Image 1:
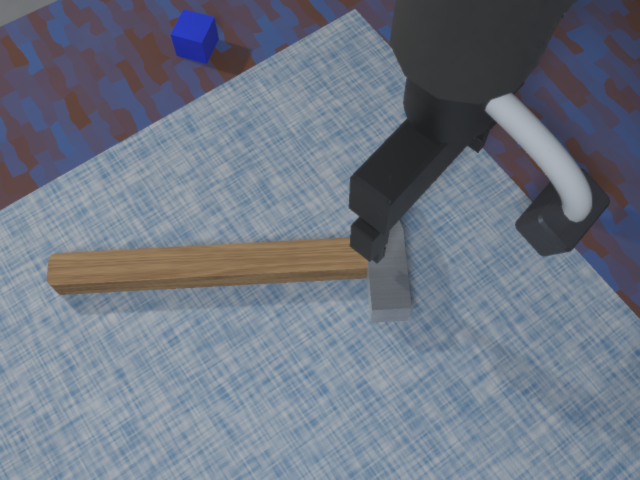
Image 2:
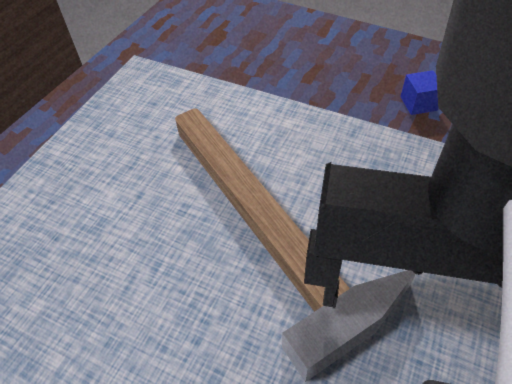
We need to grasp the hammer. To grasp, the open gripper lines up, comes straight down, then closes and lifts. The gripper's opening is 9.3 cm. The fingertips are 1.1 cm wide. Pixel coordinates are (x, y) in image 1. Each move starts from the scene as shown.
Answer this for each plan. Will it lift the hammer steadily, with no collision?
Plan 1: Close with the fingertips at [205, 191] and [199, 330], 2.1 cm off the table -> No.
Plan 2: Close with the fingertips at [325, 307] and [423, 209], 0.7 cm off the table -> Yes.
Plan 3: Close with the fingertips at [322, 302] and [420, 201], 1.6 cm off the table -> Yes.
